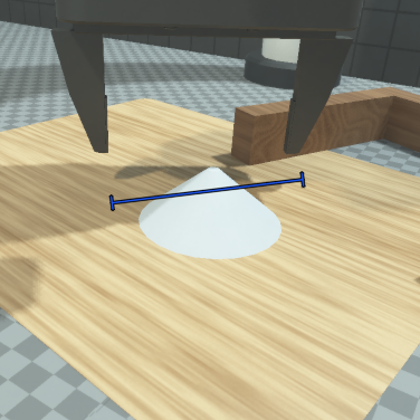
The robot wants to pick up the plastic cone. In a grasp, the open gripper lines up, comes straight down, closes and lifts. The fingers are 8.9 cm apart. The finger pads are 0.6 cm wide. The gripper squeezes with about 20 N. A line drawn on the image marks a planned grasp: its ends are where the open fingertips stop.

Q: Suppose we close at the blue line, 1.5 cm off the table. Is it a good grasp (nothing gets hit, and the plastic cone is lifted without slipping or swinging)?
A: No
